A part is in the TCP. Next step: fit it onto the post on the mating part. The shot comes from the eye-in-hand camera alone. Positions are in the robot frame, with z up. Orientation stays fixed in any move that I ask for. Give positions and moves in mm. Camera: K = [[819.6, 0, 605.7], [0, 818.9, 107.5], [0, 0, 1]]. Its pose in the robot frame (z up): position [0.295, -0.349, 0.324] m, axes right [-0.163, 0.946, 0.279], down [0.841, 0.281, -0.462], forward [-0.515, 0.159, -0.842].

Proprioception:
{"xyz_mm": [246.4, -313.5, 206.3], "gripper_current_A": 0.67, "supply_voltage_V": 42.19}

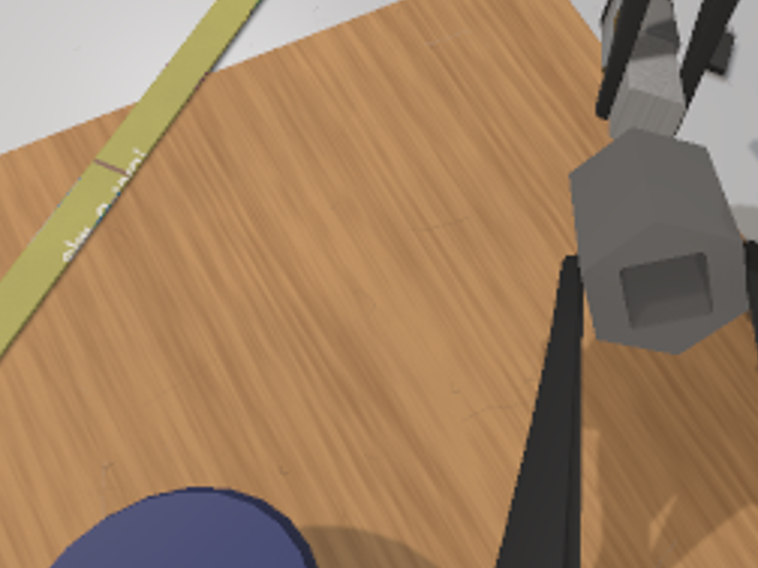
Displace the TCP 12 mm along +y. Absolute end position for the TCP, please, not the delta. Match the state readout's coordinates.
[246.4, -301.5, 206.3]
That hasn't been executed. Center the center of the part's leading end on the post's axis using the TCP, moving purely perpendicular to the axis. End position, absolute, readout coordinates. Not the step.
[246.8, -310.9, 205.7]
